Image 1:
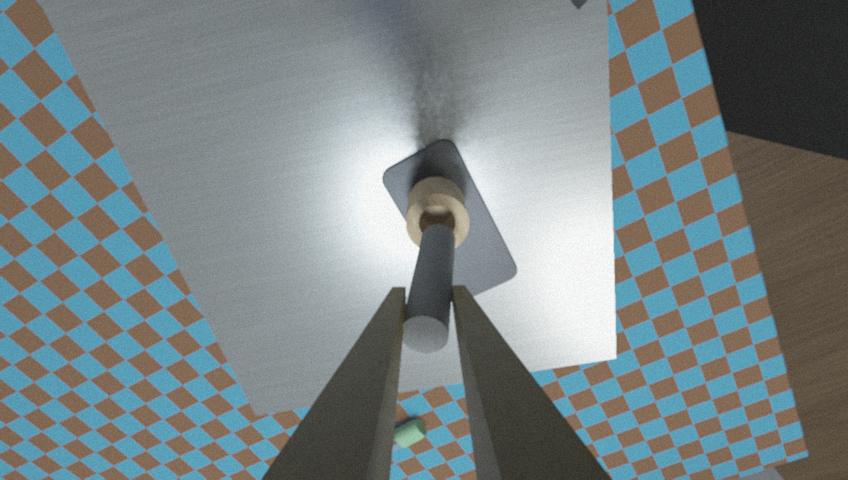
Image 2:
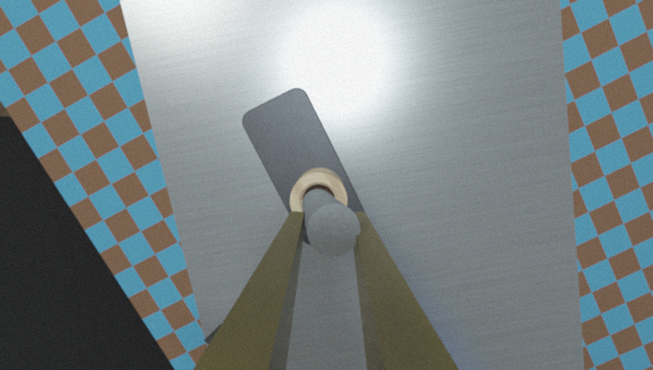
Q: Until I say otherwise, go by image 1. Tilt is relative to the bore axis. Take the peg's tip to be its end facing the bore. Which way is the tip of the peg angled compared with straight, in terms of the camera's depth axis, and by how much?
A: Toward the camera, 5°

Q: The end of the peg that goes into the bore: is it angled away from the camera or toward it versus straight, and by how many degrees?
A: Toward the camera, 5°

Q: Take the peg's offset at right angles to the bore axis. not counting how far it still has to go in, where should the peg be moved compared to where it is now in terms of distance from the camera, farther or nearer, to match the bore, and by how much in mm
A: nearer, 1.2 mm

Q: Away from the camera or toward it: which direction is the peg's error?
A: Away from the camera.

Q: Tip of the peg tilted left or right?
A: Right
